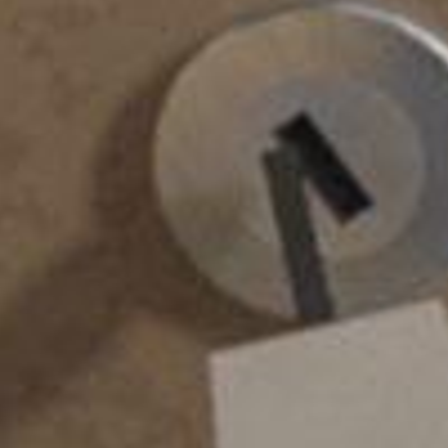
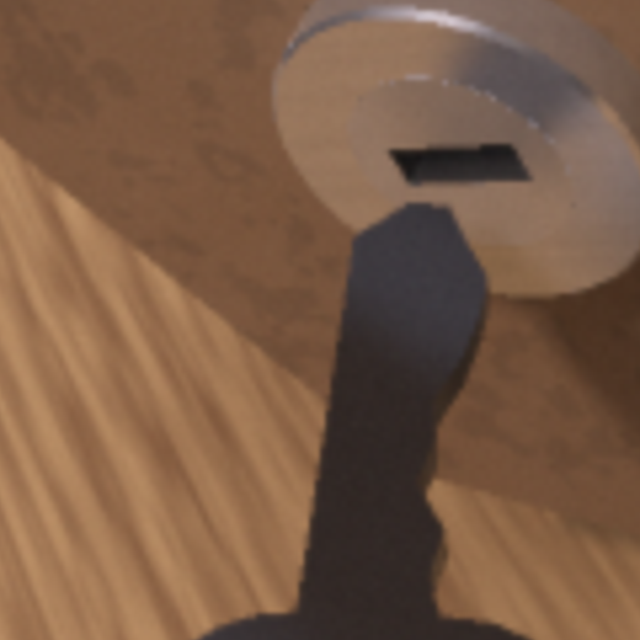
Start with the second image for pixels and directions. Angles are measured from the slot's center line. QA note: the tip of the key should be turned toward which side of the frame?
Right
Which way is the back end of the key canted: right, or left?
It's canted right.
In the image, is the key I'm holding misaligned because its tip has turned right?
No
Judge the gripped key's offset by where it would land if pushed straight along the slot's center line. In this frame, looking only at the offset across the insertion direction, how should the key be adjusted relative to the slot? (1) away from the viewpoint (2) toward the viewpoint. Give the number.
2
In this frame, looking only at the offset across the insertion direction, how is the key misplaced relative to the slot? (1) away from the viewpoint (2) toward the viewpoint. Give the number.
1
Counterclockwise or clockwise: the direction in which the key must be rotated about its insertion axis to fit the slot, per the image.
counterclockwise
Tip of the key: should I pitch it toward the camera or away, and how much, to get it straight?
Toward, 14°
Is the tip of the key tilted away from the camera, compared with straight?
Yes
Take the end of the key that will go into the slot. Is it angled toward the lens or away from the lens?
Away from the lens
